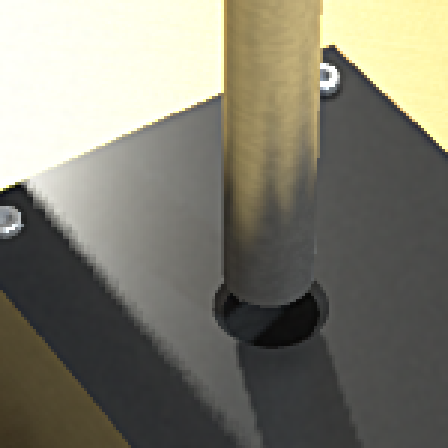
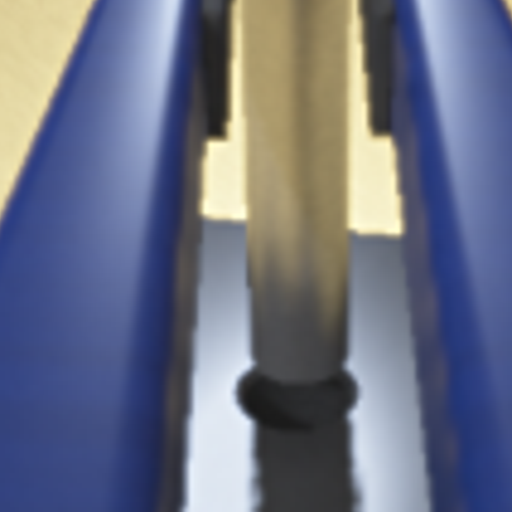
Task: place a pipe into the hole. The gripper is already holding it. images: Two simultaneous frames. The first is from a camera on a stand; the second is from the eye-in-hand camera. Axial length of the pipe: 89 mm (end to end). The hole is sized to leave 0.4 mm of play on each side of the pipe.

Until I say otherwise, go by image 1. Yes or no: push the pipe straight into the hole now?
Yes. It's lined up and straight, so push it straight in.
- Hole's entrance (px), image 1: (270, 306)
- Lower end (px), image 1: (268, 273)
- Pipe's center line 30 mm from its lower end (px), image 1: (271, 75)
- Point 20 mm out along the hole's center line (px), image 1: (272, 180)
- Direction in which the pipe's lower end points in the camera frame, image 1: [0.01, 0.74, 0.67]
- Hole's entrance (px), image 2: (296, 392)
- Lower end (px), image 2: (299, 353)
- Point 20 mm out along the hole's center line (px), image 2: (294, 243)
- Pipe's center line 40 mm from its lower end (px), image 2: (295, 18)
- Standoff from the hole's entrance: 5.6 mm
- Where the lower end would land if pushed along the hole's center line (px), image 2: (300, 392)
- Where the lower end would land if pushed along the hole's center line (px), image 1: (267, 307)
